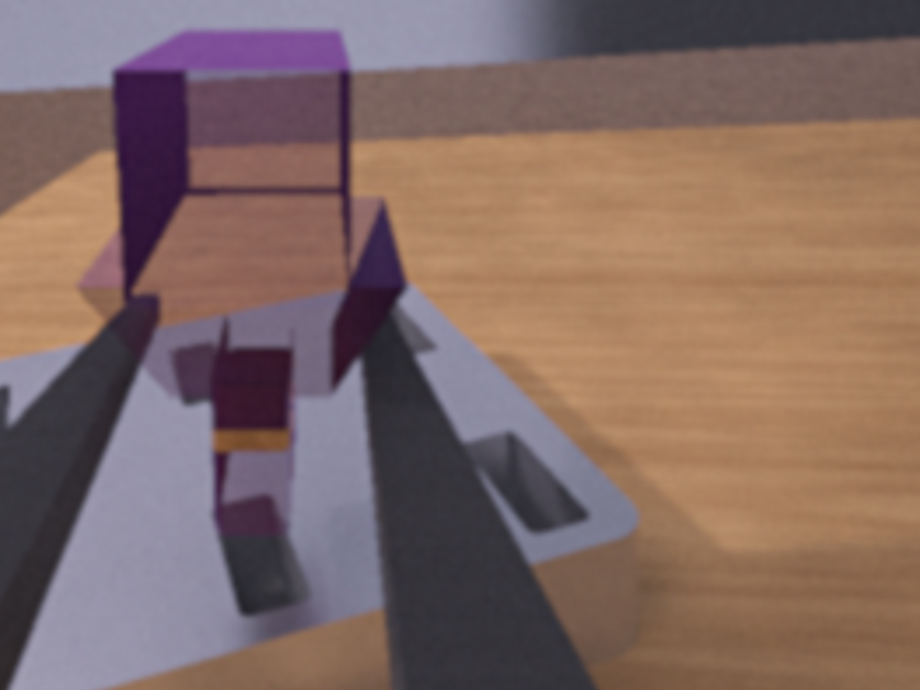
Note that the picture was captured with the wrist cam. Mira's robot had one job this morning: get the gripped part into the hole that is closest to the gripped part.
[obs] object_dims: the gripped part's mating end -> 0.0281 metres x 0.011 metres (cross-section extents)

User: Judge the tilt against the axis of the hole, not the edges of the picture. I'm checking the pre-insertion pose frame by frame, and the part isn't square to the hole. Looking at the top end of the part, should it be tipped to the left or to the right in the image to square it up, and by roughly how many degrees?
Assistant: To the left, about 6°

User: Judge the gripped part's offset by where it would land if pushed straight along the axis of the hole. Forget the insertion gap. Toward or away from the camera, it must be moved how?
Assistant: Away from the camera

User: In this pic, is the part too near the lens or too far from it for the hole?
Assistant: Too near

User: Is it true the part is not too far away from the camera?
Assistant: Yes

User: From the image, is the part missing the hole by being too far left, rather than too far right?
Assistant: No

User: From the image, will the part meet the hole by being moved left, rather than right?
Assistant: Yes

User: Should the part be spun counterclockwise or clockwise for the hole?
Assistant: Counterclockwise

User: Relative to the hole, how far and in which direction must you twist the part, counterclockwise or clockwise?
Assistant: Twist it 15° counterclockwise.

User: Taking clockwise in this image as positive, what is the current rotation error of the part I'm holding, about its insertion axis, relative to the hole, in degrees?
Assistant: +15°

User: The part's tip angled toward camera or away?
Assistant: toward
